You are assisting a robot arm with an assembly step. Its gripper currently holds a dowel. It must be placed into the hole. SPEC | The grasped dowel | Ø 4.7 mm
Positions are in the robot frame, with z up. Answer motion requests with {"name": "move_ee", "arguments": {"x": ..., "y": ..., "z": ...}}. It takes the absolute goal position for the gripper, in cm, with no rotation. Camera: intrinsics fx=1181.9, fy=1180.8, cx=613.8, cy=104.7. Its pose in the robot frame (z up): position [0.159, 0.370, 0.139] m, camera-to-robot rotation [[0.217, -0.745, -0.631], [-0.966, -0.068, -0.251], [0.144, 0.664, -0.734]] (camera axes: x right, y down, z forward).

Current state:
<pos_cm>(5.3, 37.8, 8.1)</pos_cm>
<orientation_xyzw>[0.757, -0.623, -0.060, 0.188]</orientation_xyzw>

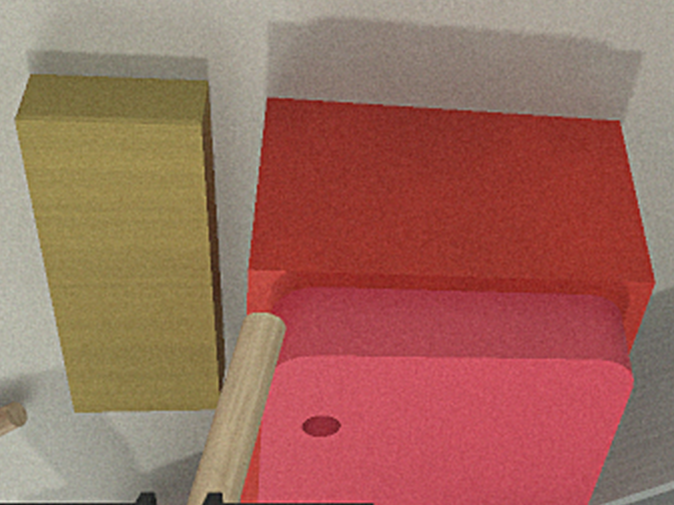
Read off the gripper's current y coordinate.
37.8 cm
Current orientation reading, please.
[0.757, -0.623, -0.060, 0.188]
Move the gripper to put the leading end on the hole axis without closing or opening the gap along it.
{"name": "move_ee", "arguments": {"x": 2.1, "y": 37.0, "z": 8.1}}
